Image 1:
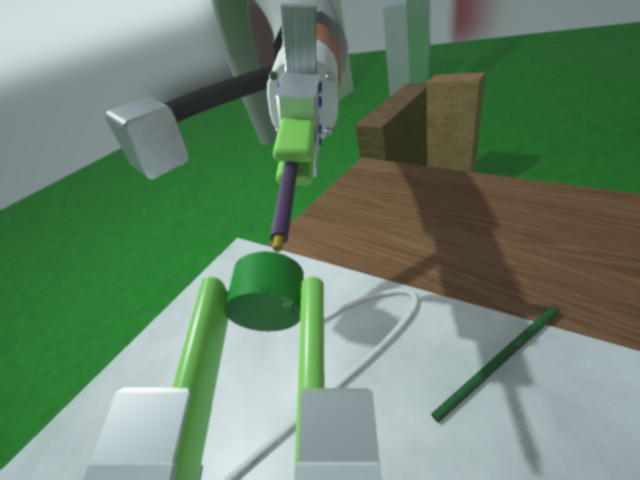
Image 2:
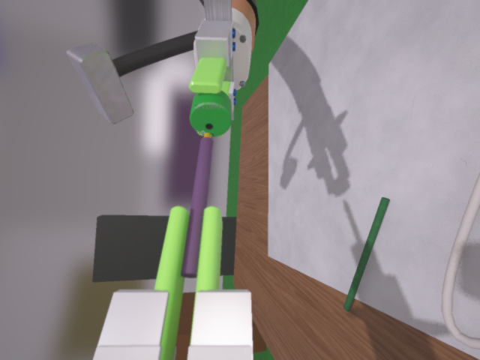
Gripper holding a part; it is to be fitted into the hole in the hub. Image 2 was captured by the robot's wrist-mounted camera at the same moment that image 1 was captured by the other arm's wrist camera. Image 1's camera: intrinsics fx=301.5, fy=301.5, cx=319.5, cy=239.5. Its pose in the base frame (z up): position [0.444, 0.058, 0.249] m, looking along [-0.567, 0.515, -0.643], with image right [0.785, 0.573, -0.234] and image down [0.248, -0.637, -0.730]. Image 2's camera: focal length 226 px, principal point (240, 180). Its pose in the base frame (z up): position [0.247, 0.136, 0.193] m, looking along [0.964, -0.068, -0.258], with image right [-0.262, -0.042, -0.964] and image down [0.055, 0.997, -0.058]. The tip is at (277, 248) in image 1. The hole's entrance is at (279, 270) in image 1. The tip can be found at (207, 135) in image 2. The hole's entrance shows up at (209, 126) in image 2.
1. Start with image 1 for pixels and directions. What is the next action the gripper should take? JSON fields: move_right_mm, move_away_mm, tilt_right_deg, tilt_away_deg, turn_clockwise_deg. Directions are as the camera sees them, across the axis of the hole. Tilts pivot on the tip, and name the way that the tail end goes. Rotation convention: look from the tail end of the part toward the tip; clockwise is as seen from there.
{"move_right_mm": 1.6, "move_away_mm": -0.2, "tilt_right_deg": -2, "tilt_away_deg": 1, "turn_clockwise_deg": 0}
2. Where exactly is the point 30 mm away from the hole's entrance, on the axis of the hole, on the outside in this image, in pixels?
(286, 211)
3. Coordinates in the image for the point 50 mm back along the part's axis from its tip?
(290, 168)
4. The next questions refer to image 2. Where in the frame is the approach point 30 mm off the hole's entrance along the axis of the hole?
(205, 164)
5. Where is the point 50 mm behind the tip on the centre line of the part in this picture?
(197, 215)
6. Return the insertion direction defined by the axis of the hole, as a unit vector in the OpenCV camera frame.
[-0.02, -0.78, 0.63]
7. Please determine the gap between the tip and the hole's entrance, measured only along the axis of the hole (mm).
10 mm
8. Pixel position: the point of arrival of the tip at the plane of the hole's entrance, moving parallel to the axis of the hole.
(208, 124)
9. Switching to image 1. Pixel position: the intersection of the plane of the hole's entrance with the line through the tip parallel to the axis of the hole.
(274, 269)
